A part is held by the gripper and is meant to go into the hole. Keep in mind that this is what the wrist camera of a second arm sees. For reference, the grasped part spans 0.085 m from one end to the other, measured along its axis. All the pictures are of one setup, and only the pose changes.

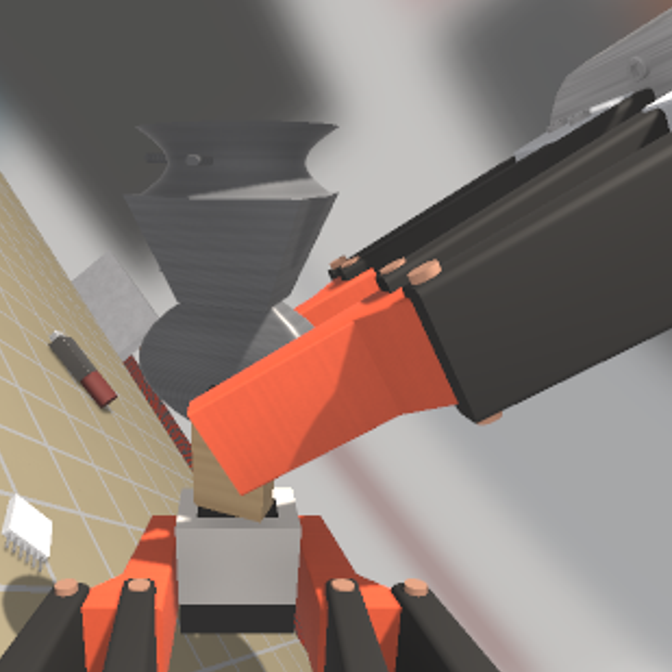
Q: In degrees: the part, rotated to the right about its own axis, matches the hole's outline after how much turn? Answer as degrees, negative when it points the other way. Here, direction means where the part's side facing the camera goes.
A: 24
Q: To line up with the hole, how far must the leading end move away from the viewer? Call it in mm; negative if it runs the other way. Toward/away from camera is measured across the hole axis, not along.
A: 3
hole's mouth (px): x=237, y=507
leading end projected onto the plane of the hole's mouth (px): x=233, y=513

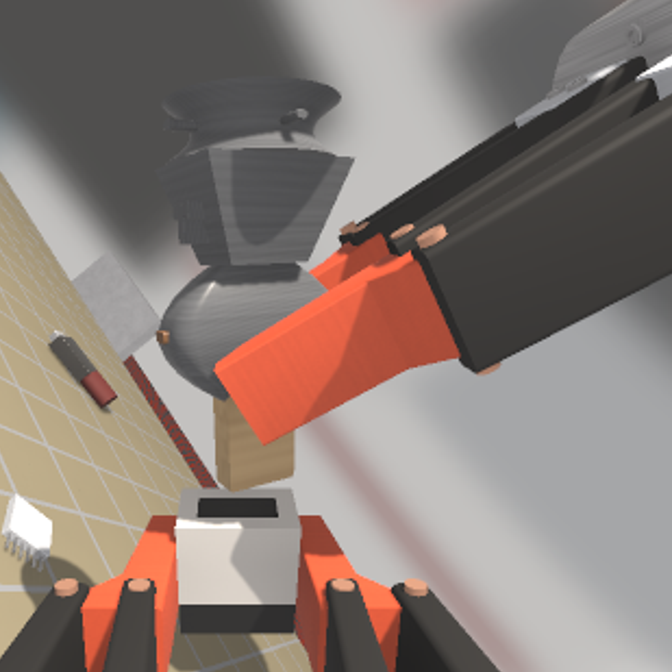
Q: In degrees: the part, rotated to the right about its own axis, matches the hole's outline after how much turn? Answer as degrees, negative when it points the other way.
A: -28
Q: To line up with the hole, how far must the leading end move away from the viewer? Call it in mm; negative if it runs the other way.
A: -1
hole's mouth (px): x=237, y=507
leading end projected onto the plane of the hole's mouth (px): x=254, y=506

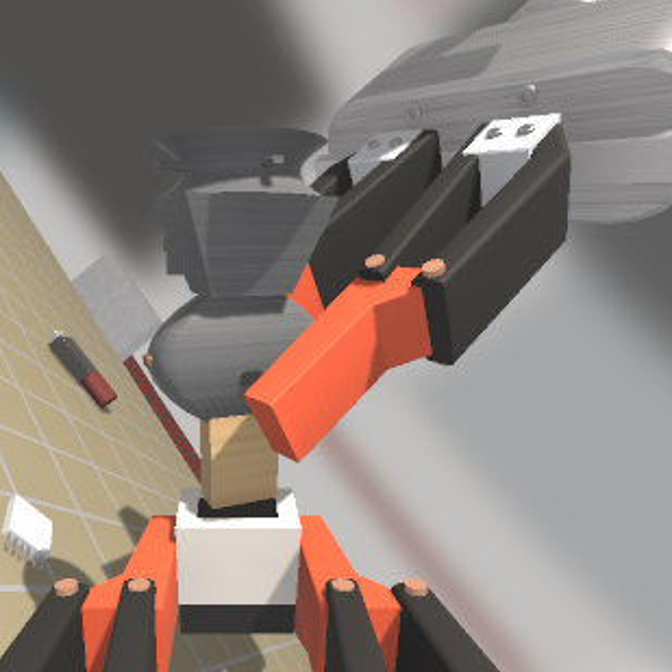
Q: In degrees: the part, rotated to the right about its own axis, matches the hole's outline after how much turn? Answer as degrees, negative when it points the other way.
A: -22
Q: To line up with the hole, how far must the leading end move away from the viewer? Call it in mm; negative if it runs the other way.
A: -3
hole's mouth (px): x=237, y=507
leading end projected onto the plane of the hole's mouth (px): x=239, y=501
